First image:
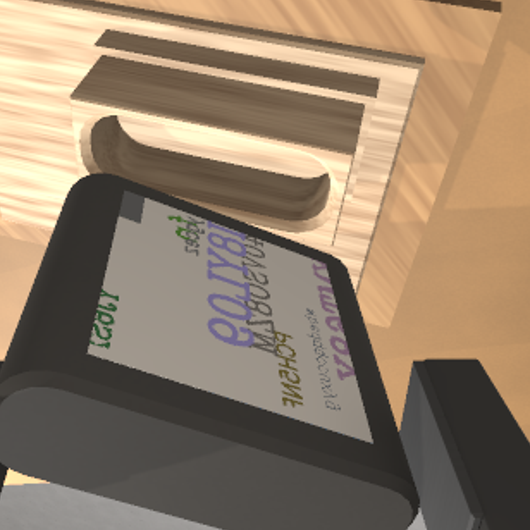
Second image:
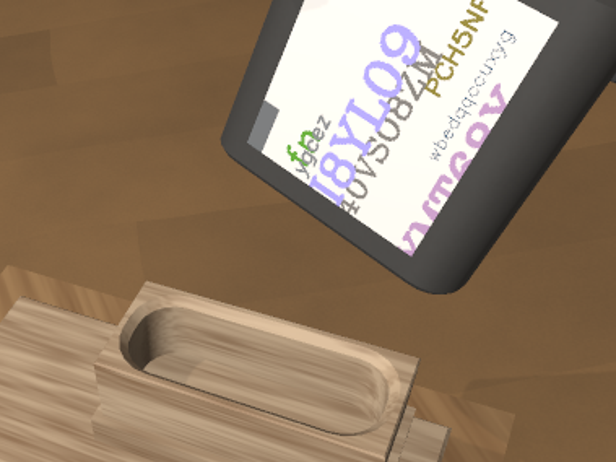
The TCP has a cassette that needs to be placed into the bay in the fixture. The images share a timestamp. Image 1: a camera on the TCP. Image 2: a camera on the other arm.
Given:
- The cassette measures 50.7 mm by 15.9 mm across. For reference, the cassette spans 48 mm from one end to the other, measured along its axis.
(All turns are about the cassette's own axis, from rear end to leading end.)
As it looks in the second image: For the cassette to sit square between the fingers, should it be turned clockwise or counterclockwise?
Counterclockwise
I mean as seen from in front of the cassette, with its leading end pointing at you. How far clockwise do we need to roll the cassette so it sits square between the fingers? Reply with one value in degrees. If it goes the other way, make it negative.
+23
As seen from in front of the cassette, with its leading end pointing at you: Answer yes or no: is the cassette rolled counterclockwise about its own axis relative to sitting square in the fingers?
Yes
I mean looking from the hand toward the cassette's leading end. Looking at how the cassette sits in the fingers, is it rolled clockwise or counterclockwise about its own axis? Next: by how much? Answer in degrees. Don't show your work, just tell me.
Clockwise, 23 degrees
